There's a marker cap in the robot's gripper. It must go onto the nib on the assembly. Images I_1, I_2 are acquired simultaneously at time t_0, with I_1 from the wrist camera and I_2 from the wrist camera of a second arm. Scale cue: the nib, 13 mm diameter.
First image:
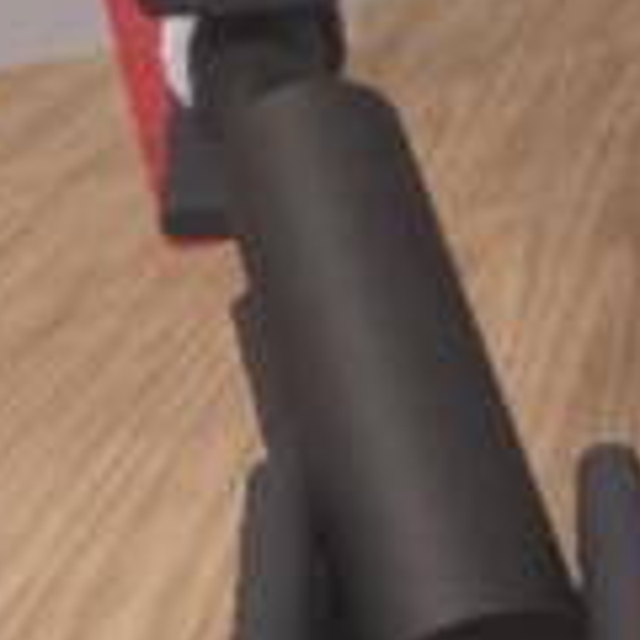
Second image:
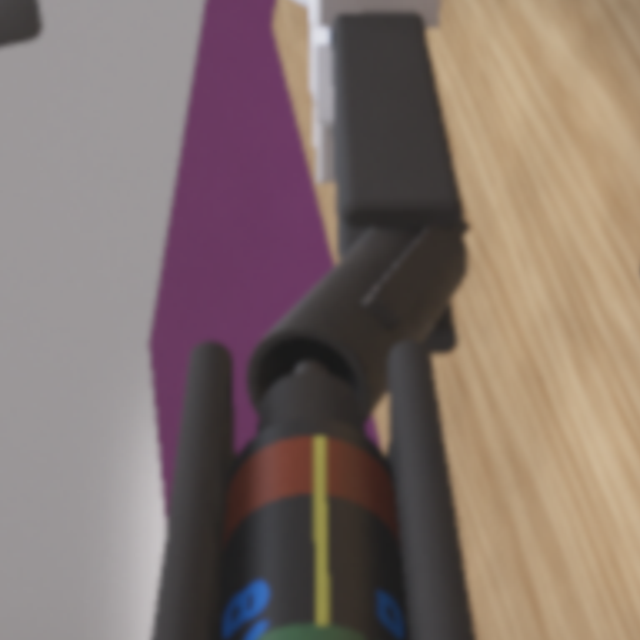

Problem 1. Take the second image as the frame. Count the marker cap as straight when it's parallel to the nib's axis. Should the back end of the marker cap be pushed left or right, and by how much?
Left, 19°
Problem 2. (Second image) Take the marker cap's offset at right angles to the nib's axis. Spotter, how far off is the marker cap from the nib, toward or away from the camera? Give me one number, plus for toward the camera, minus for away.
-5 mm
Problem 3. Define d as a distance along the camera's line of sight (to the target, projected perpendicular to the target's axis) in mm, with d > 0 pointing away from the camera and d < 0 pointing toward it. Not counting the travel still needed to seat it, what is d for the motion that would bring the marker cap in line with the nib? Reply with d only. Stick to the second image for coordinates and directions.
-5
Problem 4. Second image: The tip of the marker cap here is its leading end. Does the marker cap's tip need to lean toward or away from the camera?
It needs to lean away from the camera.
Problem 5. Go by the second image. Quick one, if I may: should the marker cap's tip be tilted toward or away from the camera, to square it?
Away
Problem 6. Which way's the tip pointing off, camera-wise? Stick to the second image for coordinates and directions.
Toward the camera.
